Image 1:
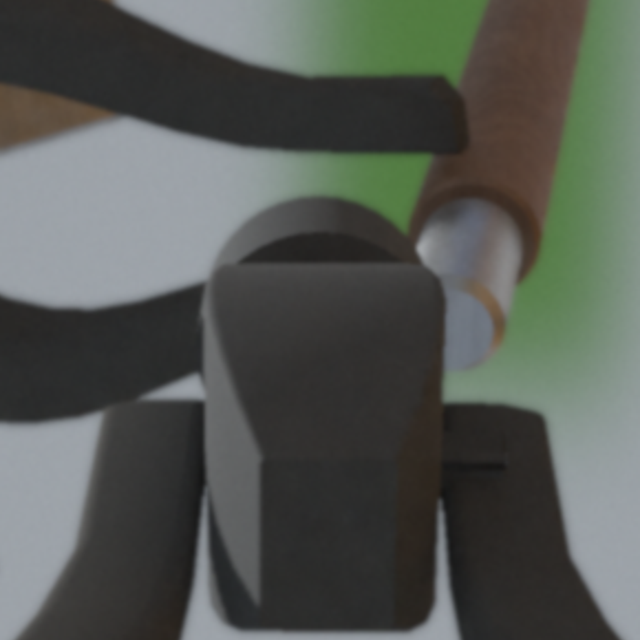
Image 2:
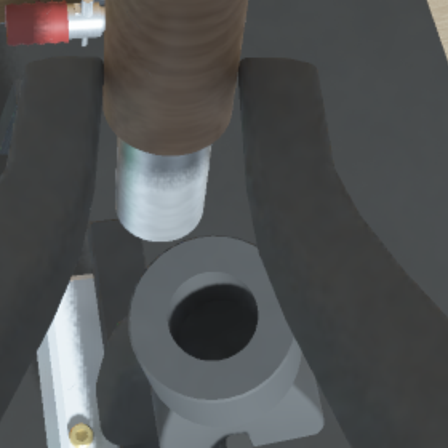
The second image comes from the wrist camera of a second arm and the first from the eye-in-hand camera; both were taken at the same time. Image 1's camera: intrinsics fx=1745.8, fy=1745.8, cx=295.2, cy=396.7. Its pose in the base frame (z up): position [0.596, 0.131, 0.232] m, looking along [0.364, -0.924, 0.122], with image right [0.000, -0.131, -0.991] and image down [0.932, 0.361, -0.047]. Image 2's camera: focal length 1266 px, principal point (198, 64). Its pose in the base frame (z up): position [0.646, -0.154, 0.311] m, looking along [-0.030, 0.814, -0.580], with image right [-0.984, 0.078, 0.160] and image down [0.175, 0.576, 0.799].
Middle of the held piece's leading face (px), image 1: (318, 306)
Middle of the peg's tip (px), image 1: (448, 328)
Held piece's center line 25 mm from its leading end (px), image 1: (321, 398)
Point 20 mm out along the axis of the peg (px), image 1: (417, 441)
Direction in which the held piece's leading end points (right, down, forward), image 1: [0.00, -0.33, 0.95]
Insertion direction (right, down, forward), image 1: [0.20, -0.50, 0.84]
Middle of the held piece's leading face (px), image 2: (212, 315)
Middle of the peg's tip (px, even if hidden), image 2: (158, 209)
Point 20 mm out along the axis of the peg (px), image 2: (151, 296)
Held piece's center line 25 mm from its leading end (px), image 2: (228, 368)
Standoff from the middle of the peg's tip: 7.2 mm
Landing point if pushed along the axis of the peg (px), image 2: (217, 283)
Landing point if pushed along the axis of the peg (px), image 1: (333, 270)
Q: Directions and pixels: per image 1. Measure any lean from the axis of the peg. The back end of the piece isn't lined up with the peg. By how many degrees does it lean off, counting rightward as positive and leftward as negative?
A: +7.9°
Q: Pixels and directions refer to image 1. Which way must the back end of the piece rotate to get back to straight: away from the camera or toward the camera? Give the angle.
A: Away from the camera, 14.6°
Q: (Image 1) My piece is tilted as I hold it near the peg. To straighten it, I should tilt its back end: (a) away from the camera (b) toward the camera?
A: a
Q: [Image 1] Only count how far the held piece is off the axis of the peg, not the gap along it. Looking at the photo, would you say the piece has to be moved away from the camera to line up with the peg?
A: Yes
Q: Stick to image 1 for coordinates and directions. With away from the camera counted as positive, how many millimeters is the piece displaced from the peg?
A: -1.8 mm
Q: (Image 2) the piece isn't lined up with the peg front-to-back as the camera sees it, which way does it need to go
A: back, away from the camera
